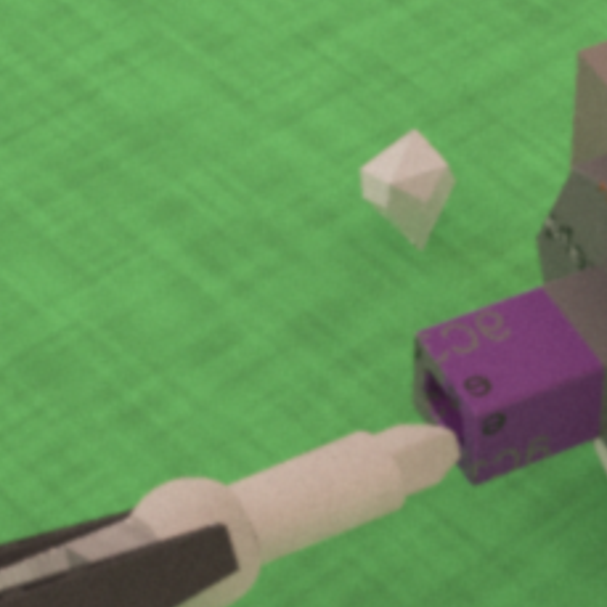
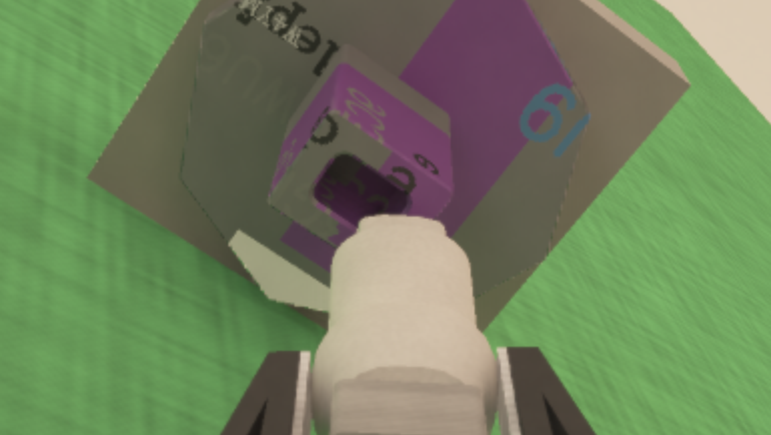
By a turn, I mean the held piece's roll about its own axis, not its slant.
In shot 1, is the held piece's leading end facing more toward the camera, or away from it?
away

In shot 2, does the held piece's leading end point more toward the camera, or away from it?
away

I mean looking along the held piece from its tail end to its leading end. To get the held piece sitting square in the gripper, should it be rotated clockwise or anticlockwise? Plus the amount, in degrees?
anticlockwise, 4.6 deg

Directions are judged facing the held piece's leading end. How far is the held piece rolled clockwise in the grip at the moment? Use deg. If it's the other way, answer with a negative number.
-4.6

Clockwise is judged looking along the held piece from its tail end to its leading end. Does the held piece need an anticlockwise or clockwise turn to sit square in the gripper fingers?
anticlockwise
